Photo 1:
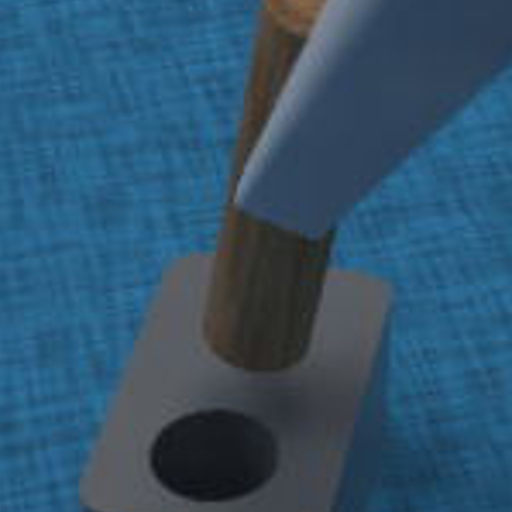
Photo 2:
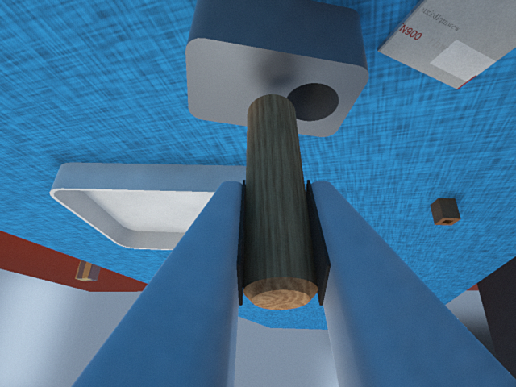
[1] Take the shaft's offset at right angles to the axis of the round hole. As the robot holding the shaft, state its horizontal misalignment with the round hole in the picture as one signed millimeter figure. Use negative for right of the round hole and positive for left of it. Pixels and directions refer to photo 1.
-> -7.3 mm
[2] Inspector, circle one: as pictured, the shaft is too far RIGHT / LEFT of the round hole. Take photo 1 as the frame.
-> Right
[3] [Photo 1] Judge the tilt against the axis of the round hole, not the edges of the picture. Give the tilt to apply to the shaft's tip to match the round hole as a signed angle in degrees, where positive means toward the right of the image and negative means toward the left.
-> +10°
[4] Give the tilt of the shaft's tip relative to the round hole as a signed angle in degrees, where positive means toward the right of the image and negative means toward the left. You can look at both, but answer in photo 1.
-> -10°
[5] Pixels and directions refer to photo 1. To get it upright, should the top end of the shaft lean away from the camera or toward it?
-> away
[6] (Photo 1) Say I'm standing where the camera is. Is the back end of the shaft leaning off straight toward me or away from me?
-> Toward
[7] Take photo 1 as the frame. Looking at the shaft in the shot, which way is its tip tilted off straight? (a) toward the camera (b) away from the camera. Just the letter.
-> b
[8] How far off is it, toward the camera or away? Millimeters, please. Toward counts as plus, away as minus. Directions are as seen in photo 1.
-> -15.2 mm
